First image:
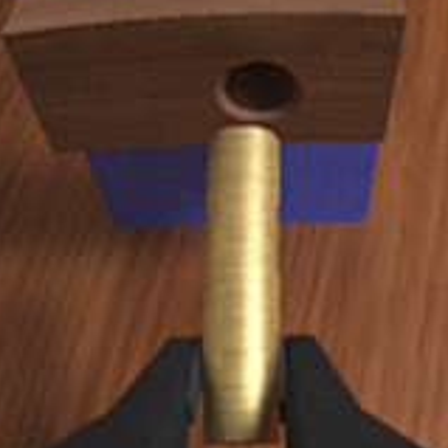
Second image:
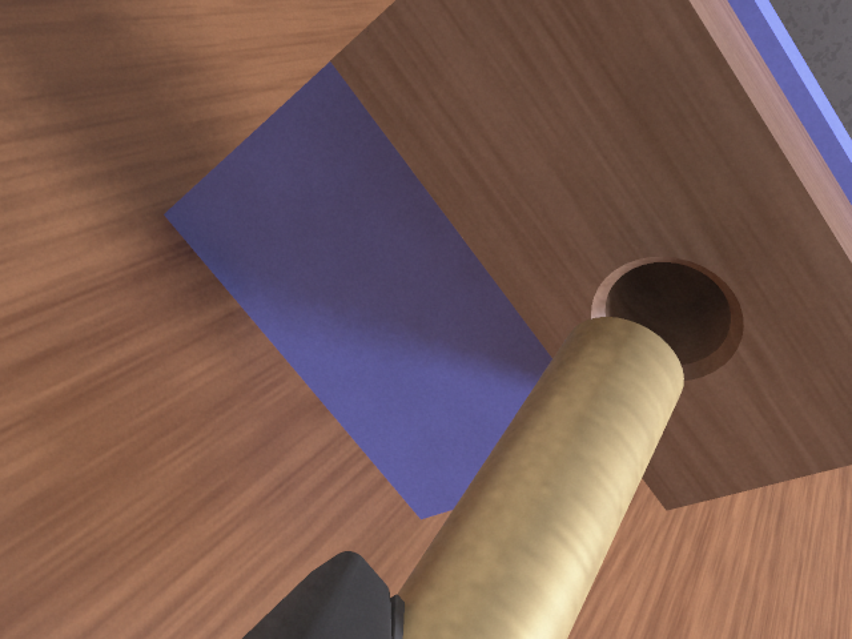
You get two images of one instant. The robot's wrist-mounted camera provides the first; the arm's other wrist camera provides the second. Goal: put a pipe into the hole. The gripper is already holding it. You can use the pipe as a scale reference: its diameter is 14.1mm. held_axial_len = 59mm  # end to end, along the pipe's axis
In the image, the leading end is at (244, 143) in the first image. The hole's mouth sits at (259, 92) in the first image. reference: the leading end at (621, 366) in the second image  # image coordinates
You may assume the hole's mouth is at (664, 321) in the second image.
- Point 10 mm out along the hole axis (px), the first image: (257, 127)
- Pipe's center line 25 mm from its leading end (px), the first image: (241, 260)
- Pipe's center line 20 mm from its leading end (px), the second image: (551, 492)
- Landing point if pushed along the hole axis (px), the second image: (639, 310)
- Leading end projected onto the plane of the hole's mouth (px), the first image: (246, 99)
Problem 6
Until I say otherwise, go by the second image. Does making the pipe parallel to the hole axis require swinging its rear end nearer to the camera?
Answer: Yes
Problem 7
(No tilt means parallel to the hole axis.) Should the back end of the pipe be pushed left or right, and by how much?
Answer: Right, 8°
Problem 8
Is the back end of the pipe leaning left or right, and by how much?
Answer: Left, 8°
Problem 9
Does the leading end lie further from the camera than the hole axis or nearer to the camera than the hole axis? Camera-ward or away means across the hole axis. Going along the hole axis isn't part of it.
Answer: Nearer
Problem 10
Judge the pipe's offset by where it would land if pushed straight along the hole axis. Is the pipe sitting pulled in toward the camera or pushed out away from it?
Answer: Pulled in toward the camera, 1 mm.
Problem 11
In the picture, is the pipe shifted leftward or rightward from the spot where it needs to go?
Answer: It's shifted leftward.
